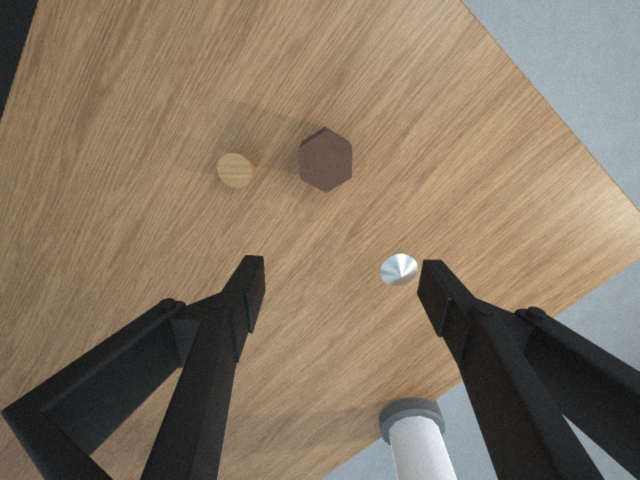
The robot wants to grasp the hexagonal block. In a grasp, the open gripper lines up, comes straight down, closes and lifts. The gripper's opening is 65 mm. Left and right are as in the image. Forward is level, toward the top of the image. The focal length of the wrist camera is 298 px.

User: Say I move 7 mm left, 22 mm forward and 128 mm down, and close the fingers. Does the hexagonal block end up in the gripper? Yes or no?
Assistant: No

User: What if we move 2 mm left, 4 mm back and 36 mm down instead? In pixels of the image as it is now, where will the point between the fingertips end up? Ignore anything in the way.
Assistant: (334, 244)

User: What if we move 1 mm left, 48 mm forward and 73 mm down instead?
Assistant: (335, 136)
